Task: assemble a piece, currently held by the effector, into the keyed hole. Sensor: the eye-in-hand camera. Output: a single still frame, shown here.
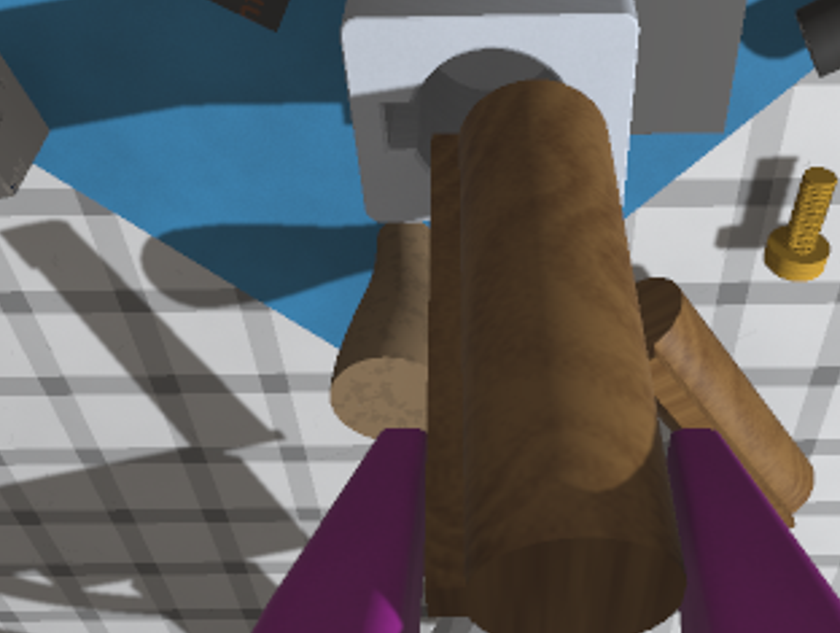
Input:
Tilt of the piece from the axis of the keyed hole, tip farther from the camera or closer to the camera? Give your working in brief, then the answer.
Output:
Tip at [533, 147]
50 mm back along its center line: [548, 314]
If it were straight, that would be at [540, 305]
The difference has a component of 10.1 px farther from the camera
At about 4.2 px/mm, that's 10.1 / 4.2 = 2.4 mm
Its rear end leans asin(2.4 / 50) = 3° that way, so its tip points closer to the camera
Answer: closer
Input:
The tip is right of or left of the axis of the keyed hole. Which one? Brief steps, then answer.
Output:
Tip at [533, 147], keyed hole at [491, 127]
Gap along the axis ≈ 3.4 mm
Pushed straight in, it lands at [532, 138]
Its miss has a component of 40.8 px right
Scale that way ≈ 4.7 px/mm
Offset = 40.8 / 4.7 = 8.7 mm
Answer: right
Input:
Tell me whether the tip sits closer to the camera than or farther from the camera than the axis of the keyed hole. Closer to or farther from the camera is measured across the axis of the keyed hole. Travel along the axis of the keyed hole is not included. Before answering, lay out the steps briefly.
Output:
Tip at [533, 147], keyed hole at [491, 127]
Gap along the axis ≈ 3.4 mm
Pushed straight in, it lands at [532, 138]
Its miss has a component of 12.1 px farther from the camera
Scale that way ≈ 4.16 px/mm
Offset = 12.1 / 4.16 = 2.9 mm
Answer: farther
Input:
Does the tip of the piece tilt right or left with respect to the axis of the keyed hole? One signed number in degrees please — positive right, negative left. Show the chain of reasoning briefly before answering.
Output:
Tip at [533, 147]
50 mm back along its center line: [548, 314]
If it were straight, that would be at [540, 305]
The difference has a component of 7.9 px right
At about 5.6 px/mm, that's 7.9 / 5.6 = 1.4 mm
Its rear end leans asin(1.4 / 50) = 2° that way, so its tip points left
Answer: -2
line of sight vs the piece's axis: 36°
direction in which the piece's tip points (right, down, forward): [-0.03, -0.78, 0.63]
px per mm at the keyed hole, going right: 4.7
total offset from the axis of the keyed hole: 9.2 mm
